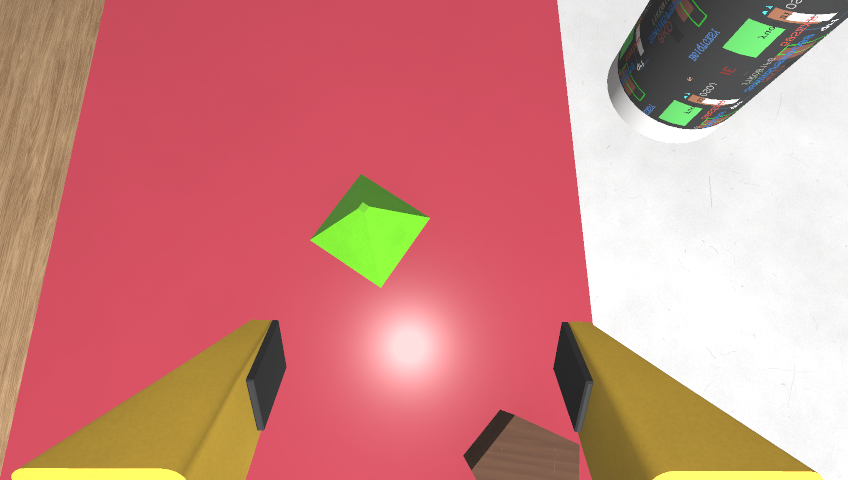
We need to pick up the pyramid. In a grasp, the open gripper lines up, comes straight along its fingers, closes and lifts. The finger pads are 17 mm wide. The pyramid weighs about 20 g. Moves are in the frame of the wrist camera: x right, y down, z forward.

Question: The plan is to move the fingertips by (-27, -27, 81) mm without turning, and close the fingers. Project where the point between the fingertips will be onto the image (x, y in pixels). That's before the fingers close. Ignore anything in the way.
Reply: (362, 244)

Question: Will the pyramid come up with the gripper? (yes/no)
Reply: no

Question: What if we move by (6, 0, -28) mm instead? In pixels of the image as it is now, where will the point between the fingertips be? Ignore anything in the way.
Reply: (444, 371)

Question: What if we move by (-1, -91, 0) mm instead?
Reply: (417, 21)
